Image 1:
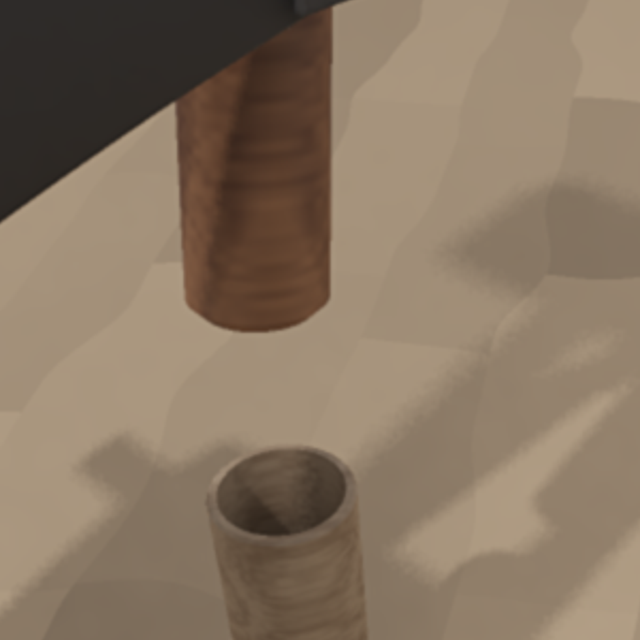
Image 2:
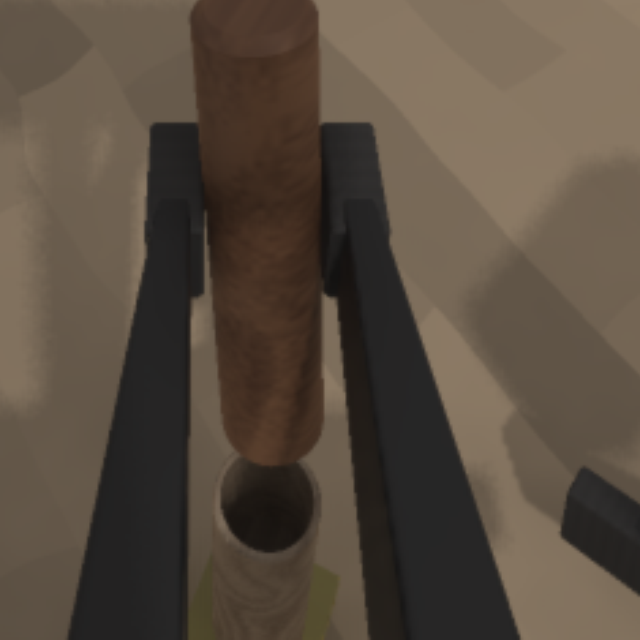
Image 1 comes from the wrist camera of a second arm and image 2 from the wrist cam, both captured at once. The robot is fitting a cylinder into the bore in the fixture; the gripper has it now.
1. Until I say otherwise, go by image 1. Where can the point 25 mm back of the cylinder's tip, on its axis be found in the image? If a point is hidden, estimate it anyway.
x=252, y=72
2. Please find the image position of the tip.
x=258, y=308
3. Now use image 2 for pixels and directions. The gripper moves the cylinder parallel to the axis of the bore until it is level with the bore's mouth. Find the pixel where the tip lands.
x=267, y=498
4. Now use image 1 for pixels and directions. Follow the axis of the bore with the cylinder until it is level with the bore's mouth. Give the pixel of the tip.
x=281, y=490
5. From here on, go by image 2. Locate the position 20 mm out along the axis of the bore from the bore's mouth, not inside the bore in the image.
x=271, y=439
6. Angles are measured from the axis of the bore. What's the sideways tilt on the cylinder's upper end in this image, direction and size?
Left, 4.5°
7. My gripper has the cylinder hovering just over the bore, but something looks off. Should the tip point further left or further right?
Further left.
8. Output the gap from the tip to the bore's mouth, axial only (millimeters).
25 mm
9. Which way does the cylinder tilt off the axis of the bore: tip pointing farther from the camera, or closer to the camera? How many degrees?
closer, 8.3 degrees
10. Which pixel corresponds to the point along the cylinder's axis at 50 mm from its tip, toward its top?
x=261, y=168
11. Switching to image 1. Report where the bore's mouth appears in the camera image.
x=281, y=490
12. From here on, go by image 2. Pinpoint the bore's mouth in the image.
x=267, y=498
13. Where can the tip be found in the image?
x=272, y=421
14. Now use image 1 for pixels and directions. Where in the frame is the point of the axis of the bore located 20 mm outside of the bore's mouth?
x=263, y=350
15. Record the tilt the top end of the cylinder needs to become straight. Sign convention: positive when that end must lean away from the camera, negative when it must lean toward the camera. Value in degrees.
-7.9°
